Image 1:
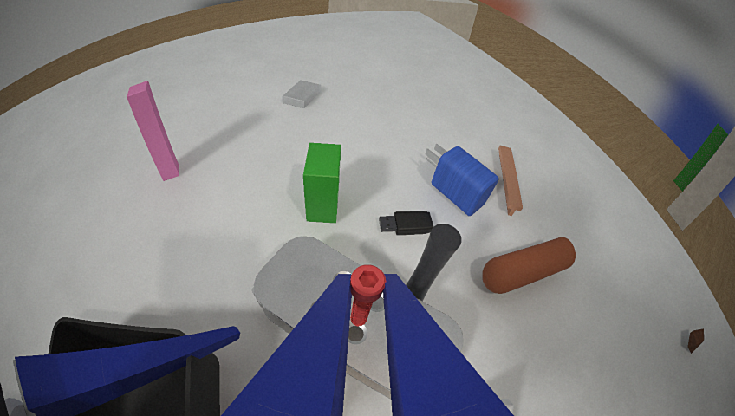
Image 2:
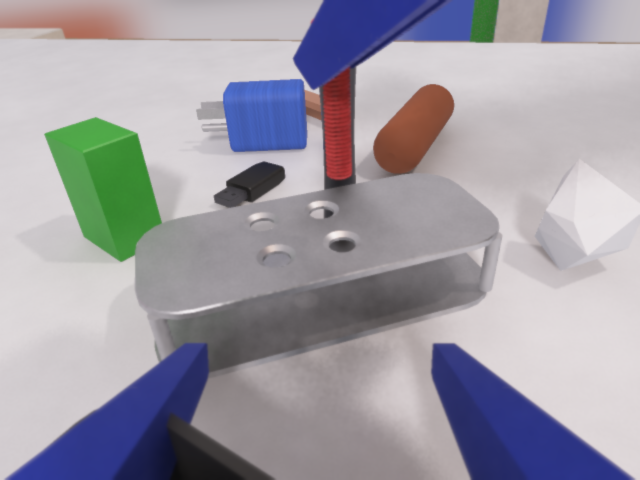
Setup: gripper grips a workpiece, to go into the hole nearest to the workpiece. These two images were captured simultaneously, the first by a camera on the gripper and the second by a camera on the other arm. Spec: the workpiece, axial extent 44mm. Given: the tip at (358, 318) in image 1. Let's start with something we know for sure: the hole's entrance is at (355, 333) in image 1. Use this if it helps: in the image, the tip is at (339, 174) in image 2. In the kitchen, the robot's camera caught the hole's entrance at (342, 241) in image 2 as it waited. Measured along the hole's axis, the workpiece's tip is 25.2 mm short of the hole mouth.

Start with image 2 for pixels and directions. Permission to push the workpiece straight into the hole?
Yes. It's lined up and straight, so slide it straight in.
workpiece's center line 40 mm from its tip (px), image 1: (367, 284)
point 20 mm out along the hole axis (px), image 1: (358, 322)
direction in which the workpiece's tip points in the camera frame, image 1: [-0.10, 0.62, 0.78]
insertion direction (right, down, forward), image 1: [-0.11, 0.62, 0.78]
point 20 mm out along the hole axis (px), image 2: (340, 188)
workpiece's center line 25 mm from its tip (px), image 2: (336, 93)
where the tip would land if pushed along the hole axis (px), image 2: (341, 241)
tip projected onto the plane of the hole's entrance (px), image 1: (354, 332)
